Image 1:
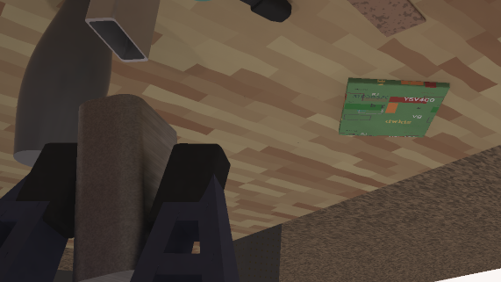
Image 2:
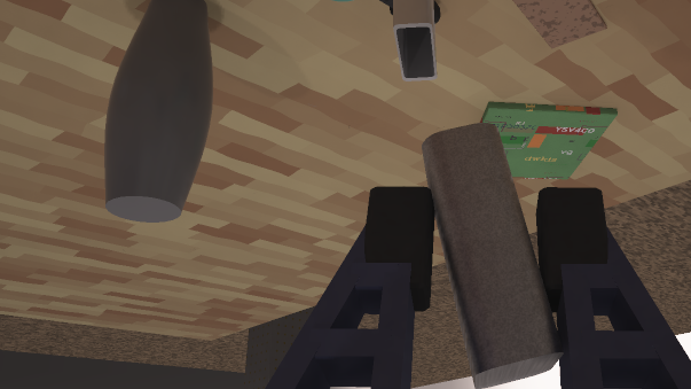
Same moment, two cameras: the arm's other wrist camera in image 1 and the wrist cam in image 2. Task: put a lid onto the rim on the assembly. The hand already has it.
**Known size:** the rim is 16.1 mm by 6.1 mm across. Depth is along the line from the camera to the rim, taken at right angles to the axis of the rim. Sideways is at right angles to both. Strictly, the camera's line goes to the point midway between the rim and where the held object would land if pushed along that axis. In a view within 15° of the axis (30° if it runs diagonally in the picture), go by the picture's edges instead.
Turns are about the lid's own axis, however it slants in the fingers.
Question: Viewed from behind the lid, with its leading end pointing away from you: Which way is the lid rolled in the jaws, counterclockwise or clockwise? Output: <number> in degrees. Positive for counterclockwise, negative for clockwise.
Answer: 0

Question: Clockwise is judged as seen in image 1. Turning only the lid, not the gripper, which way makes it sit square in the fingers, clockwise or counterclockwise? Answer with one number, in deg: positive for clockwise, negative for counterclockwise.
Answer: 0
